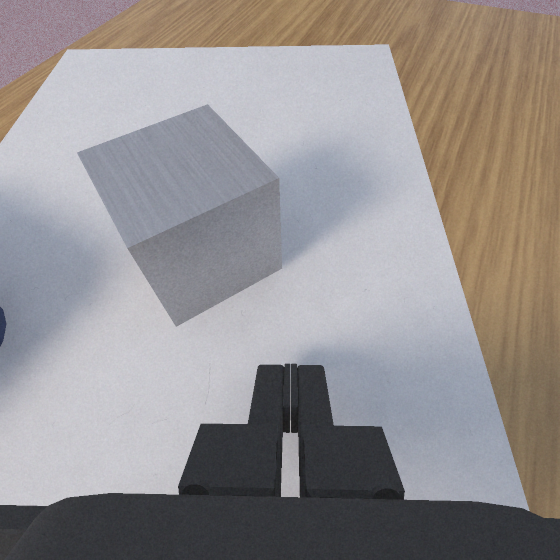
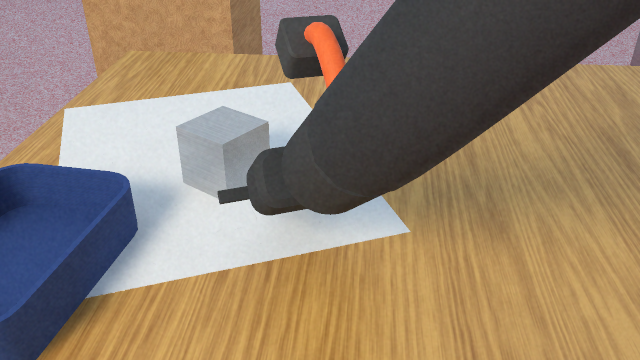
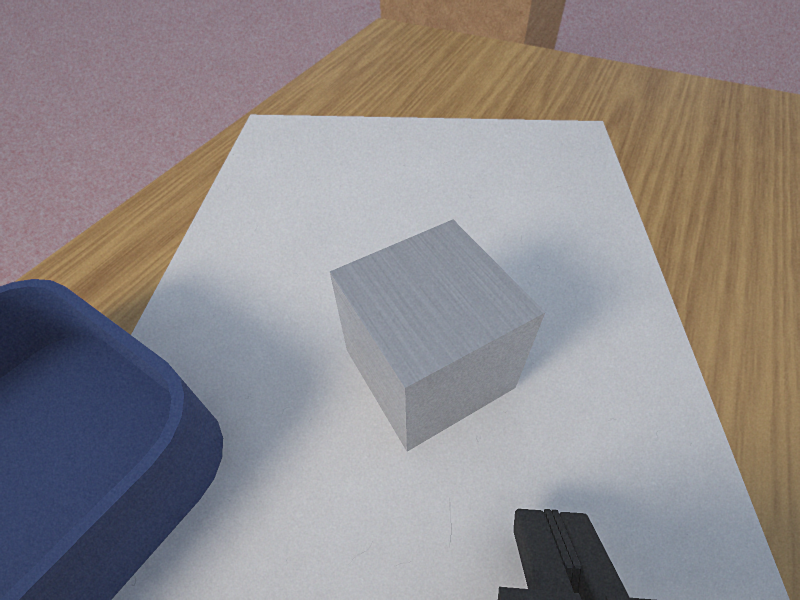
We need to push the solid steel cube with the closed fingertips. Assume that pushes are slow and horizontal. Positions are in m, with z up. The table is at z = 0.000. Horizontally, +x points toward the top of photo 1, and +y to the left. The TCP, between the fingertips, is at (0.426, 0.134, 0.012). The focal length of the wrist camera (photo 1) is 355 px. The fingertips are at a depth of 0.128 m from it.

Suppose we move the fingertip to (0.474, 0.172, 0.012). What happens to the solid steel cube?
It slides, and turns clockwise by about 20° (seen from above).
